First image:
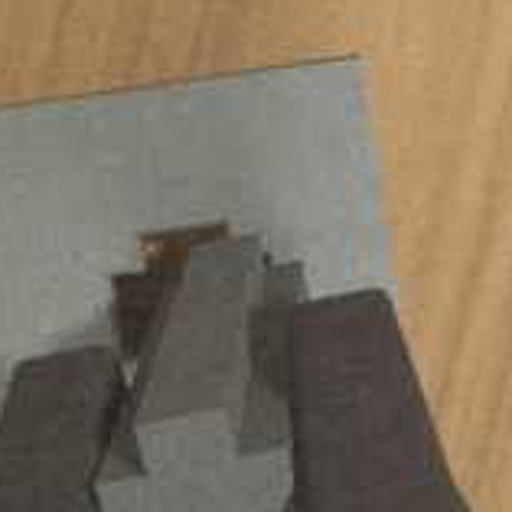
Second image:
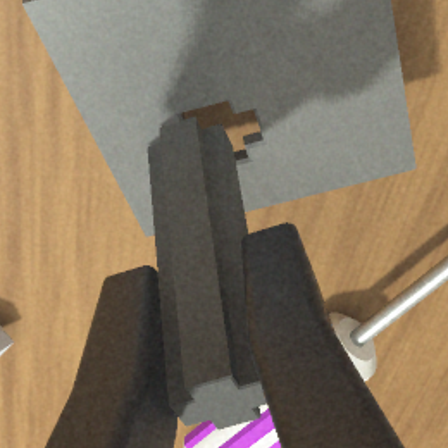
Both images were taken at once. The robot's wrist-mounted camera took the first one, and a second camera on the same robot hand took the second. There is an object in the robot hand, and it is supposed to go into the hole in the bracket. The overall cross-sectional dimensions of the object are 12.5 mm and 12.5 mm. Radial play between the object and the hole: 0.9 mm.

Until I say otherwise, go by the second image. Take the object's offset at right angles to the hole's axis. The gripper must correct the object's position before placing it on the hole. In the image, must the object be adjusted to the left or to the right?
To the right

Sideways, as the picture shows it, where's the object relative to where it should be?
Too far left

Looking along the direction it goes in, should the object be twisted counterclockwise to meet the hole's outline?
No.

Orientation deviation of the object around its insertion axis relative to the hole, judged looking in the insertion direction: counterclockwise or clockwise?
counterclockwise

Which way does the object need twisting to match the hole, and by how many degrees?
Clockwise, 4°
